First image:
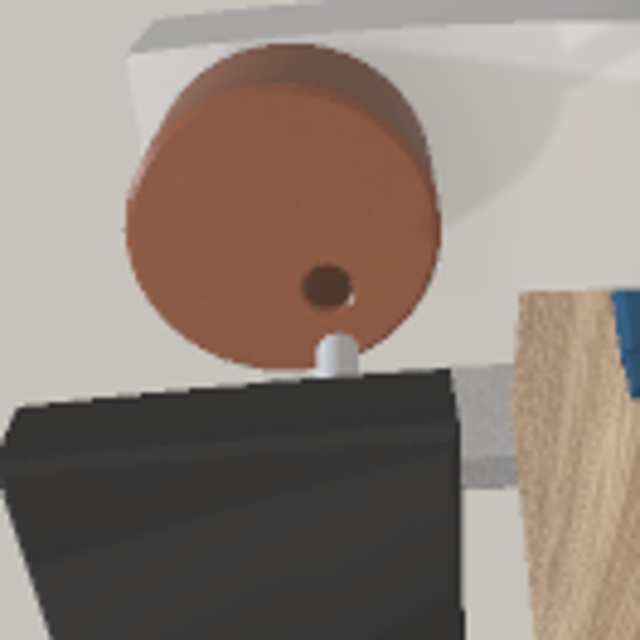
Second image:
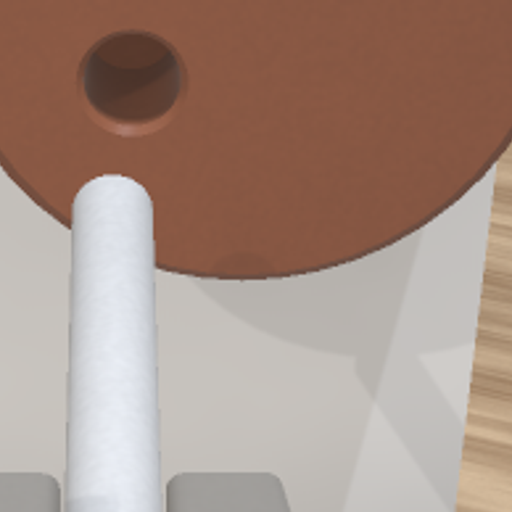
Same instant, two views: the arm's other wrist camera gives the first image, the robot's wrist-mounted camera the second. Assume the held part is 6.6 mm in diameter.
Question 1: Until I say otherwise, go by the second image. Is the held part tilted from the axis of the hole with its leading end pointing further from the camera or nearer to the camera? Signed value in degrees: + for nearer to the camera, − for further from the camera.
1.1
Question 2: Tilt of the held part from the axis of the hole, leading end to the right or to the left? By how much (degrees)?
0.2° left
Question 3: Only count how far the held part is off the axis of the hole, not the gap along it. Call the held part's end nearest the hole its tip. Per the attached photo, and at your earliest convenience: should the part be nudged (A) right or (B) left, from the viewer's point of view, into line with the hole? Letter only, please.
A
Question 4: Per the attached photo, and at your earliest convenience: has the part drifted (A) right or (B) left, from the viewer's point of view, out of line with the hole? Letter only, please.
B
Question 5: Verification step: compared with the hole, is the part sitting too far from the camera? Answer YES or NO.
YES
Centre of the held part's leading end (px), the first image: [338, 351]
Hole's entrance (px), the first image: [328, 288]
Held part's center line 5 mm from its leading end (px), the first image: [338, 366]
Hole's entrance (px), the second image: [132, 83]
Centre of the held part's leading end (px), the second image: [112, 211]
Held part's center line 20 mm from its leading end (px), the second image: [112, 341]
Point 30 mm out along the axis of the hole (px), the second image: [134, 247]
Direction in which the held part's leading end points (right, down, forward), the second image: [-0.01, -0.65, 0.76]
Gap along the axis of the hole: 20.3 mm
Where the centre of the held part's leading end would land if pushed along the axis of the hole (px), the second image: [112, 104]
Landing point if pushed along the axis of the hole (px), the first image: [340, 296]
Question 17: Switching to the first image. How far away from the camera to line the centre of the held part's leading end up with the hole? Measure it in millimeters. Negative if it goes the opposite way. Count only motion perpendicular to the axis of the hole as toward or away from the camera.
-1.5
